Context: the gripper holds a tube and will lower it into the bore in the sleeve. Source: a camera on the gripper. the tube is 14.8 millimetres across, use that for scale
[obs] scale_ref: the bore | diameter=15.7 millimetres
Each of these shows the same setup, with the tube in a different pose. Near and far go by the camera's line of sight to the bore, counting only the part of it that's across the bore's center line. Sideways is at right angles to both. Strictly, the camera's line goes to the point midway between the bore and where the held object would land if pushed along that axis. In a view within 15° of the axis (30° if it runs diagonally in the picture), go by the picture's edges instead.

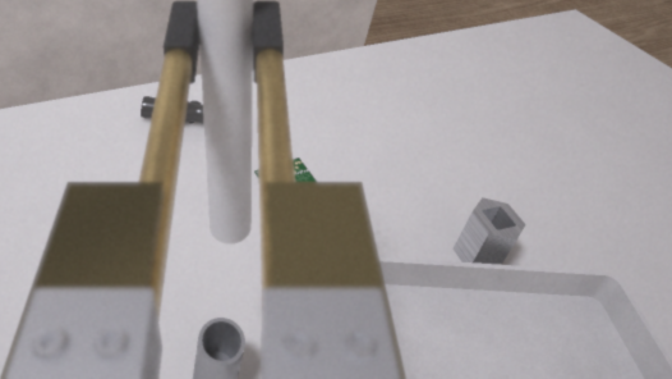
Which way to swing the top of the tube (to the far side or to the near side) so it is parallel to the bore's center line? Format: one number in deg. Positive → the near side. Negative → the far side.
-1.0
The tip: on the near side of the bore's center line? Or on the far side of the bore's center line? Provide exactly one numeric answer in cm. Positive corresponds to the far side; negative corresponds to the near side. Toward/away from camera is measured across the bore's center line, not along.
0.85
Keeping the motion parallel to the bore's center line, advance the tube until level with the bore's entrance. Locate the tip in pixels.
(215, 318)
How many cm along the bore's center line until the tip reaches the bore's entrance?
5.93 cm

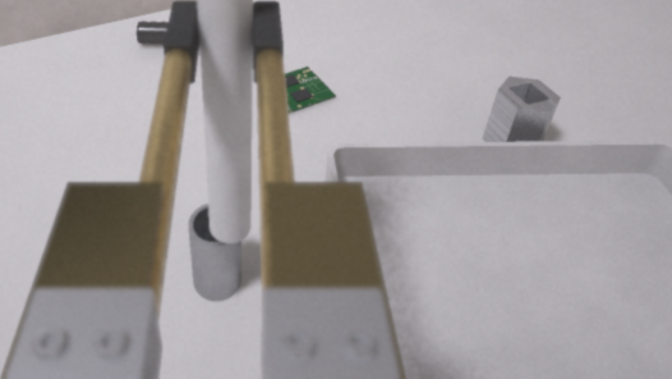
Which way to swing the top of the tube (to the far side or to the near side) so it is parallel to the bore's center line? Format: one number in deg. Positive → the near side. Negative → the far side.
-0.1
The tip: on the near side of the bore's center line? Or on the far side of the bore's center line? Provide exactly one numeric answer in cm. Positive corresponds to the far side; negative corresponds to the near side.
-0.25
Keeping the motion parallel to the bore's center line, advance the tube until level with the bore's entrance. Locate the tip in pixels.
(230, 228)
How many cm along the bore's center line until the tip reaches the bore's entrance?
0.17 cm

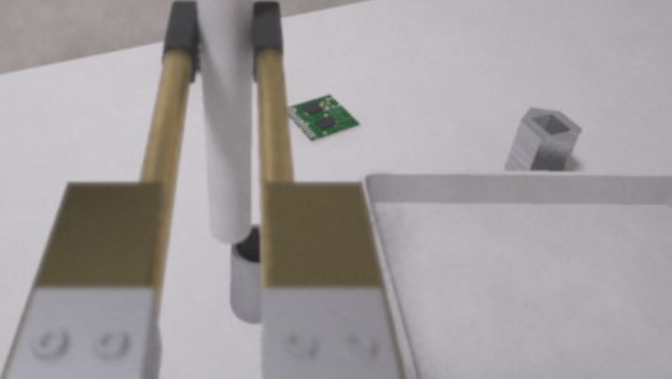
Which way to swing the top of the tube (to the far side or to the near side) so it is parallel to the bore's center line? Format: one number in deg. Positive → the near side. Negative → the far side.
-3.0
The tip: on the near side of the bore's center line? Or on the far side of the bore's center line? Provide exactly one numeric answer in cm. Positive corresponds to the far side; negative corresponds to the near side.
-0.19
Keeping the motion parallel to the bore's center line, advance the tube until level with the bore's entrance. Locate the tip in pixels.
(230, 248)
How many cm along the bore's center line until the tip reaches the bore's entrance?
1.17 cm

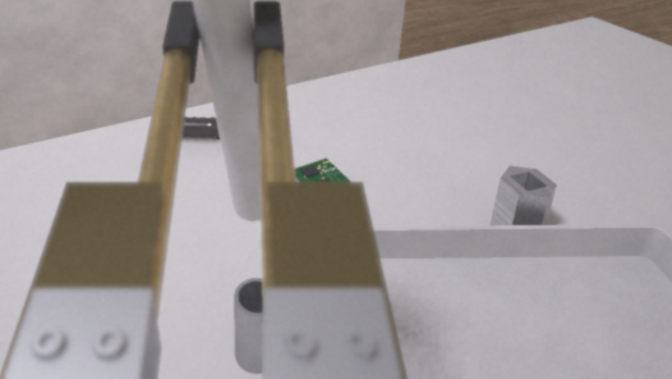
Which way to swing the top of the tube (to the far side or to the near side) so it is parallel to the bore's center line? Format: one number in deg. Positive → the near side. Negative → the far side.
-16.5
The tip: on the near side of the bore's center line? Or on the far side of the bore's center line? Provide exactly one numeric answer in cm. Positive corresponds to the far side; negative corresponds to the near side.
-0.15
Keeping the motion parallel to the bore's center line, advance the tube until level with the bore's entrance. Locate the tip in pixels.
(252, 299)
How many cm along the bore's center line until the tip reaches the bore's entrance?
4.89 cm

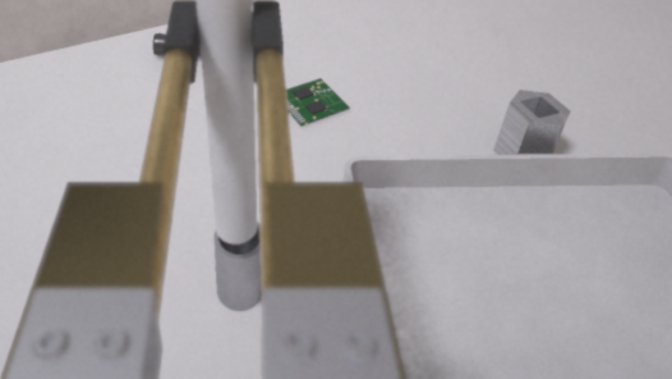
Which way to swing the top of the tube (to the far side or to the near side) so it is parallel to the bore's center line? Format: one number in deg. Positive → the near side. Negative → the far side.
0.0
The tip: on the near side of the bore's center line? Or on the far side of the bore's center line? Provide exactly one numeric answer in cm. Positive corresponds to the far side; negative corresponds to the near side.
-0.44
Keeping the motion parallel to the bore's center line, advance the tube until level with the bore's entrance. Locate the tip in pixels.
(236, 246)
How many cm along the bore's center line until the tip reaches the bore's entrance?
1.17 cm

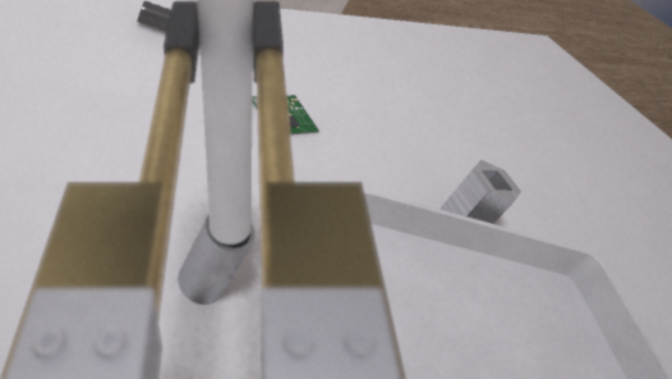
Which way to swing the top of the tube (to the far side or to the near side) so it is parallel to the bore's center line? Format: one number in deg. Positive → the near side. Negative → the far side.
-9.0
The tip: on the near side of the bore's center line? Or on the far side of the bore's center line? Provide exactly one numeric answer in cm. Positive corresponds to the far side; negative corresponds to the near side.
-0.19
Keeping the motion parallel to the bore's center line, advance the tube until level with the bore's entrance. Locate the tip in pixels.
(227, 231)
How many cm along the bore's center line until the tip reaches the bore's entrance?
0.33 cm

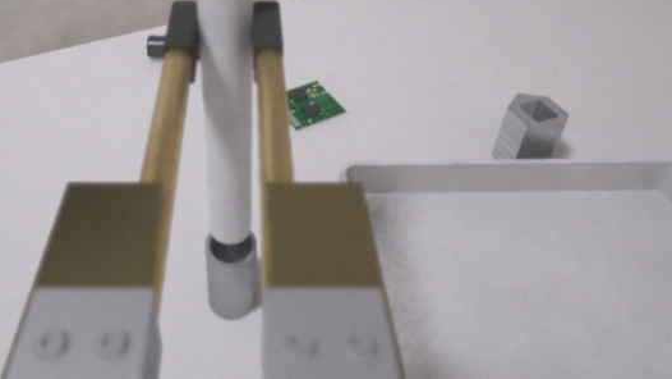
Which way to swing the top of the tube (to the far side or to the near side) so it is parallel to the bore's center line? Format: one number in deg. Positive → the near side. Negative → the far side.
0.0
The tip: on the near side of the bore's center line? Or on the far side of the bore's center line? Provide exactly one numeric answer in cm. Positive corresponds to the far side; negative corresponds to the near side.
0.00
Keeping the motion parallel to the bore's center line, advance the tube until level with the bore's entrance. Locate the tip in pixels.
(230, 244)
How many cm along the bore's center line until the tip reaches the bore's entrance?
1.02 cm

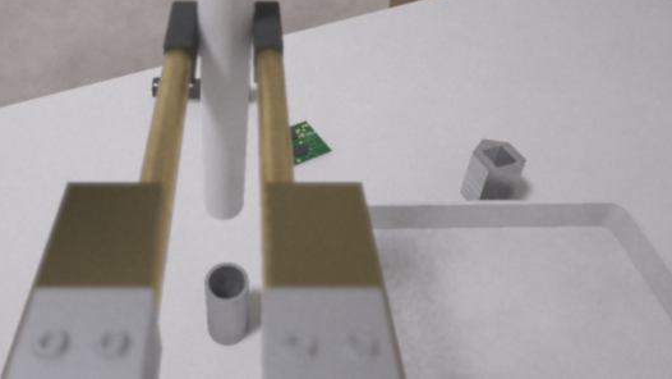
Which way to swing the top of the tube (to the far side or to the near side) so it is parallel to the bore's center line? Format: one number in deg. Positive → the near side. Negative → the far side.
-7.3
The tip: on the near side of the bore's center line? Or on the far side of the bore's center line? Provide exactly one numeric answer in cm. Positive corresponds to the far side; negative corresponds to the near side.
-0.27
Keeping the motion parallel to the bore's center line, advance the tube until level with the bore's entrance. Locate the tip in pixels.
(226, 287)
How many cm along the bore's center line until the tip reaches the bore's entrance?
5.41 cm
